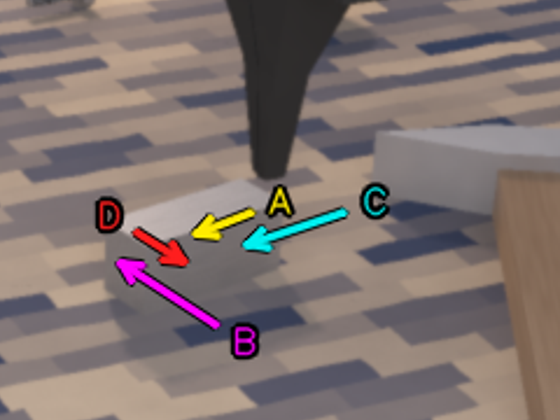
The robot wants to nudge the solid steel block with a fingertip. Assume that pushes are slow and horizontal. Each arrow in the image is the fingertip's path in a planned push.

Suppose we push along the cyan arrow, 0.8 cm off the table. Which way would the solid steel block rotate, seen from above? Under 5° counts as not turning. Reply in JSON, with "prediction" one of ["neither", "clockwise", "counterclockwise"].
{"prediction": "neither"}
